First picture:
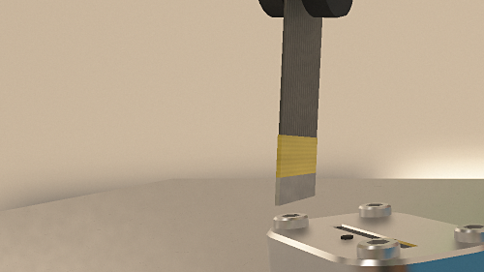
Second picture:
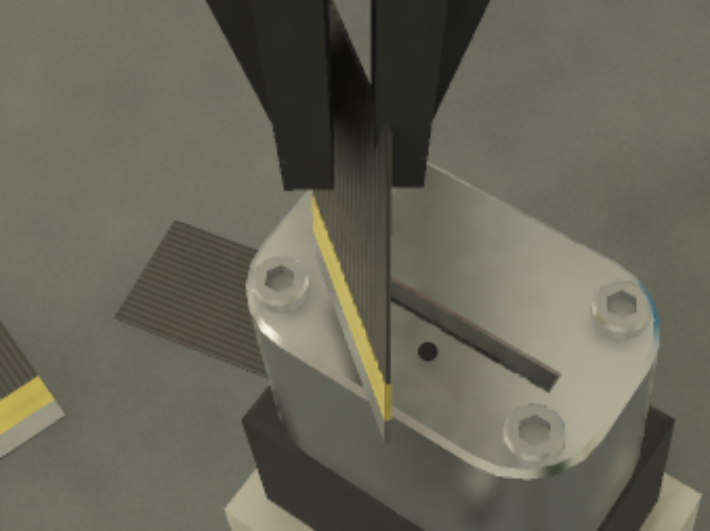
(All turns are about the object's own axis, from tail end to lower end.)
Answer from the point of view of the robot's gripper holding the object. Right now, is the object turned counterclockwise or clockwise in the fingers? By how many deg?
Counterclockwise, 16°
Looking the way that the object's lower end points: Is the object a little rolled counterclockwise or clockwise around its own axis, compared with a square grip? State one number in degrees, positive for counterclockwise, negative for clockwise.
16
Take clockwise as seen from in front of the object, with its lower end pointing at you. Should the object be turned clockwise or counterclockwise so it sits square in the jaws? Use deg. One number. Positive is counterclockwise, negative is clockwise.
16
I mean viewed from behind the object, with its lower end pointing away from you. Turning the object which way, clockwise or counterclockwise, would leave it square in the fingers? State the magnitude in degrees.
Clockwise, 16°
